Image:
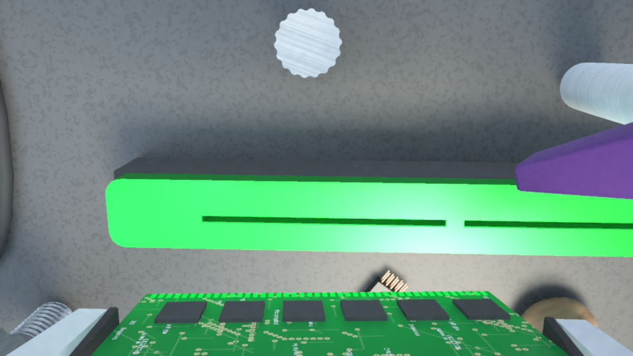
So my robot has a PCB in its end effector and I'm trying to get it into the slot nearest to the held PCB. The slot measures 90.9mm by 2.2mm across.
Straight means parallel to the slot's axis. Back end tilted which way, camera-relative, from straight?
Toward the camera.
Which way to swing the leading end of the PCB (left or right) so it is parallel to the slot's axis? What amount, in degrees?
Right, 4.1°
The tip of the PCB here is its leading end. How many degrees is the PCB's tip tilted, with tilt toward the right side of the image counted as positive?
-4.1°
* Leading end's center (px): [319, 295]
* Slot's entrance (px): [323, 221]
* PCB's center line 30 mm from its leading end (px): [327, 338]
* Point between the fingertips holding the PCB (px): [328, 332]
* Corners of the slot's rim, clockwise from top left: [206, 216], [441, 220], [440, 226], [206, 221]
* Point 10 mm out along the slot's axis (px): [322, 230]
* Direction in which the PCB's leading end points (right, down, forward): [-0.05, -0.08, 1.00]
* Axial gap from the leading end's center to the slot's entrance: 61 mm
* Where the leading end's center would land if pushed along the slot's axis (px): [323, 221]
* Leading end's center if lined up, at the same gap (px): [319, 295]
